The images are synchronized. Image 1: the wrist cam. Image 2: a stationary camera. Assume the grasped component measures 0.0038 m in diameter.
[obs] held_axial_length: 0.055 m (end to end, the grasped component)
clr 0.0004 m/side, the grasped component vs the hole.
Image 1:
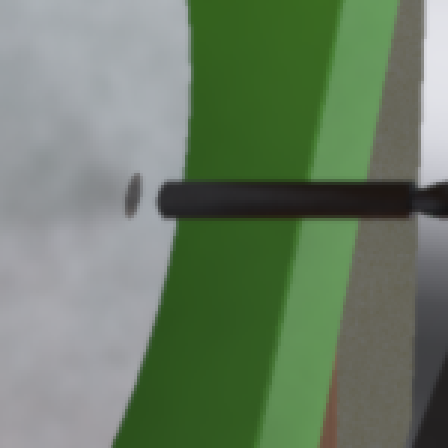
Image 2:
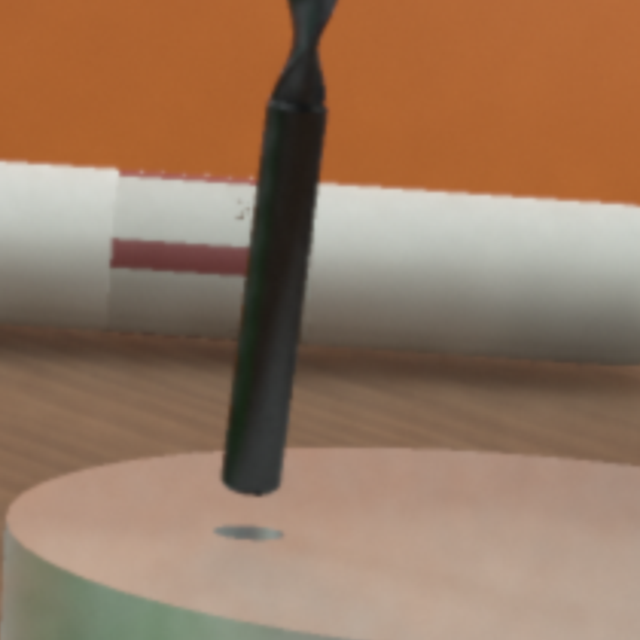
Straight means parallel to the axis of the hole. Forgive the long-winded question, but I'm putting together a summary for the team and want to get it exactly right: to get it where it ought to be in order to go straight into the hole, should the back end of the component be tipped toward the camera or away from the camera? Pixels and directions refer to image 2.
Away
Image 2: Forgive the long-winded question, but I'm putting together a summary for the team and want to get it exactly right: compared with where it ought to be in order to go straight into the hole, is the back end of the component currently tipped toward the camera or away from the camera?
Toward
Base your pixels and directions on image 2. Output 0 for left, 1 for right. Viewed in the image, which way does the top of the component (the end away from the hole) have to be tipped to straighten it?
0
